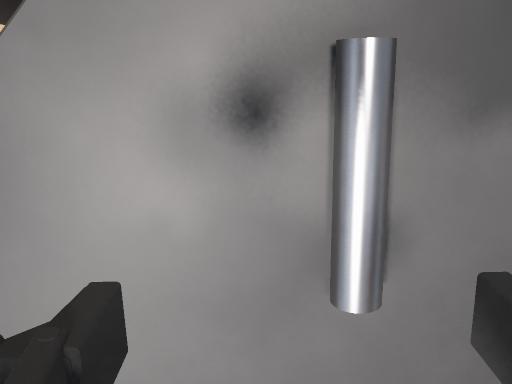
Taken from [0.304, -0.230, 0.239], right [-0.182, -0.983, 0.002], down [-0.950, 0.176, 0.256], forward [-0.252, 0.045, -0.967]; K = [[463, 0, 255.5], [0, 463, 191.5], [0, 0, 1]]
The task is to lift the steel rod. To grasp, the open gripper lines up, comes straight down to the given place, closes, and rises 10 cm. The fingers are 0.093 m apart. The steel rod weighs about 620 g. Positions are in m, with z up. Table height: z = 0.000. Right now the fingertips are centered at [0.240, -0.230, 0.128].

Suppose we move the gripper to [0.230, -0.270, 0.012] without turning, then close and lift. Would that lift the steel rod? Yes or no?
Yes

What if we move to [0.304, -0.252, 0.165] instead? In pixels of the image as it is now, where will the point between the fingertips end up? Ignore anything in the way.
[394, 45]

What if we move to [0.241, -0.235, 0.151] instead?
[326, 360]

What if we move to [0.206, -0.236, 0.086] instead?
[317, 333]

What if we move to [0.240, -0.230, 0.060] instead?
[283, 229]

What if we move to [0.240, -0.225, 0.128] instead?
[278, 316]
